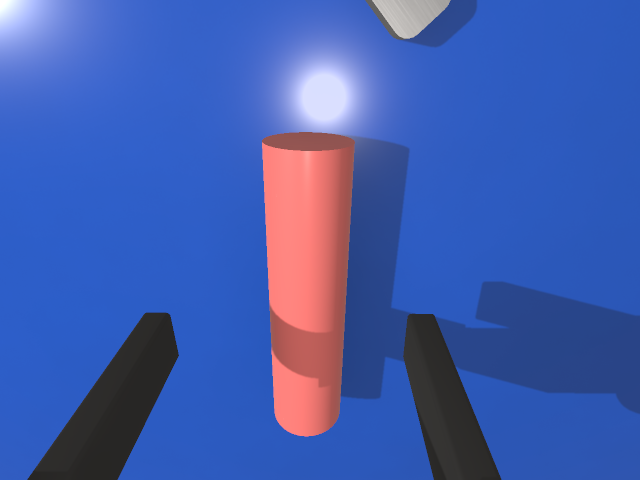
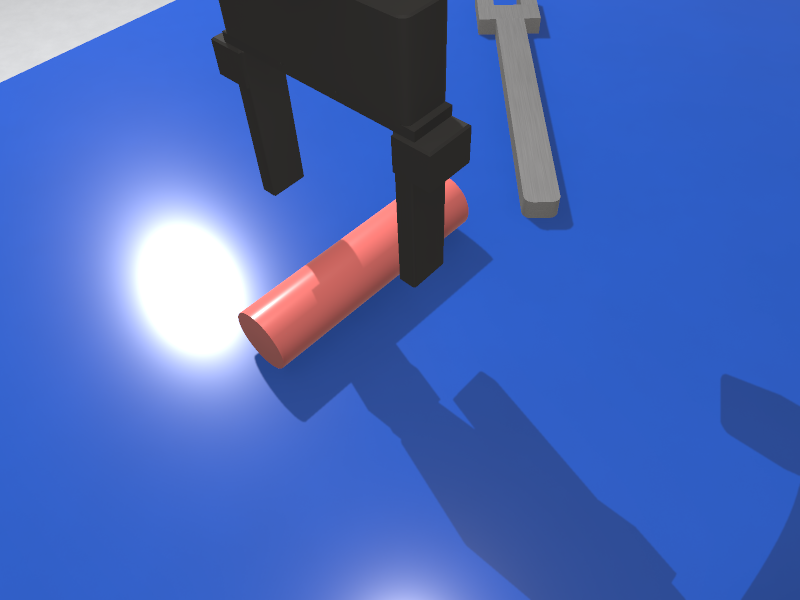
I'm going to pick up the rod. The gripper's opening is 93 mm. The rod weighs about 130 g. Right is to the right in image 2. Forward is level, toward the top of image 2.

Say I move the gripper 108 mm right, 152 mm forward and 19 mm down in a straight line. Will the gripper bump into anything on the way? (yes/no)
no
